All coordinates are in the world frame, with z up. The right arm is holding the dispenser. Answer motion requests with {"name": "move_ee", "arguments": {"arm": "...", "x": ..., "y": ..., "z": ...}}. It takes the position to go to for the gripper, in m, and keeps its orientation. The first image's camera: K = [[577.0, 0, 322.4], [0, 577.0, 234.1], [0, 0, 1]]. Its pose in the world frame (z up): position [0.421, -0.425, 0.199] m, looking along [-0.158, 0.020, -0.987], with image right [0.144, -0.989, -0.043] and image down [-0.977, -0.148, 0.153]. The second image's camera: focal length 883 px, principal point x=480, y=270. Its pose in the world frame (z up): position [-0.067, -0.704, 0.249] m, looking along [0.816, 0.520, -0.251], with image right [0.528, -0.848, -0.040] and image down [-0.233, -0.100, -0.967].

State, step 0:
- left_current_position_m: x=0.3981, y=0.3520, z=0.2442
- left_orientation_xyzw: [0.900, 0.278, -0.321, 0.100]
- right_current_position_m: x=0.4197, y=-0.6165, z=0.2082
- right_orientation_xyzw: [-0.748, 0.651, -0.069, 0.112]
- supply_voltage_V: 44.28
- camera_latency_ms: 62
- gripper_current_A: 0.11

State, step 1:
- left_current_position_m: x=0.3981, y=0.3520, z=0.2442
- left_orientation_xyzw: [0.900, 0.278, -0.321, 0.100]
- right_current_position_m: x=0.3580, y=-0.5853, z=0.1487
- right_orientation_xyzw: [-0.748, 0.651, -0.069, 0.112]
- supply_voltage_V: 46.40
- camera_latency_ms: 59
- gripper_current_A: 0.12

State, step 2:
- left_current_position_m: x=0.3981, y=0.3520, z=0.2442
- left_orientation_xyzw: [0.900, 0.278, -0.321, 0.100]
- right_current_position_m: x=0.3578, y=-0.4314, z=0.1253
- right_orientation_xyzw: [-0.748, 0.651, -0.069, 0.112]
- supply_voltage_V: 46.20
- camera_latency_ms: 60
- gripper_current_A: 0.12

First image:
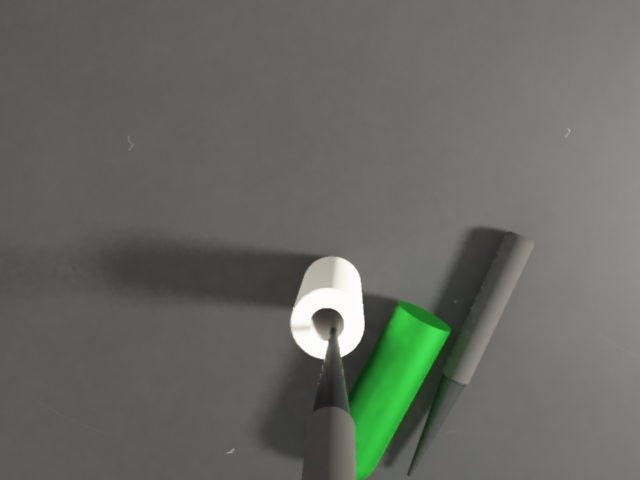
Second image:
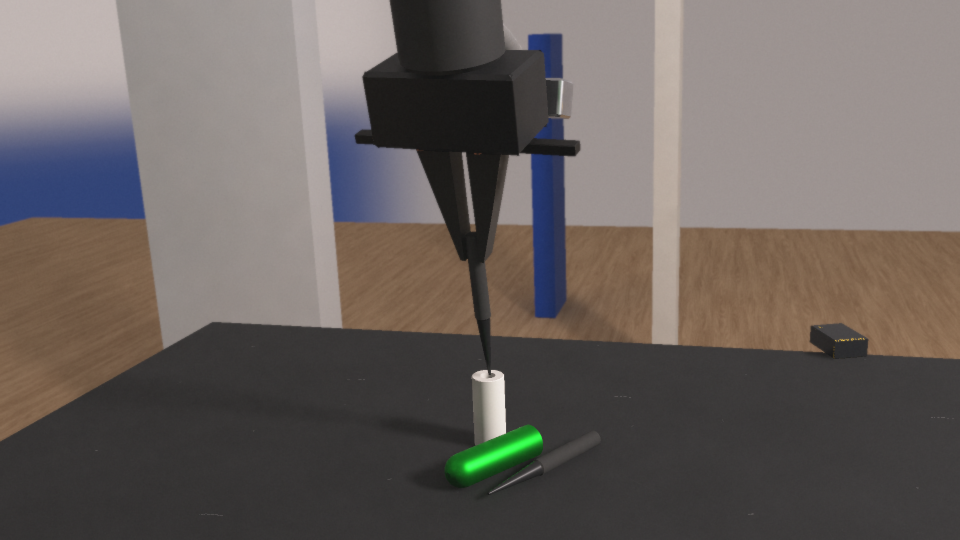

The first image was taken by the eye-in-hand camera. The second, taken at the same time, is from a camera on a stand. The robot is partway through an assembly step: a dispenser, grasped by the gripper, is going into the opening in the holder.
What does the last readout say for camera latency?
60 ms
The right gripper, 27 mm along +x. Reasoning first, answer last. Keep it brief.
Now at x=0.3578, y=-0.4314, z=0.1253
Move by x=0.0270, y=0.0000, z=0.0000
x: 0.3578 + 0.0270 = 0.3848
y: -0.4314 + 0.0000 = -0.4314
z: 0.1253 + 0.0000 = 0.1253
Answer: {"name": "move_ee", "arguments": {"arm": "right", "x": 0.3848, "y": -0.4314, "z": 0.1253}}
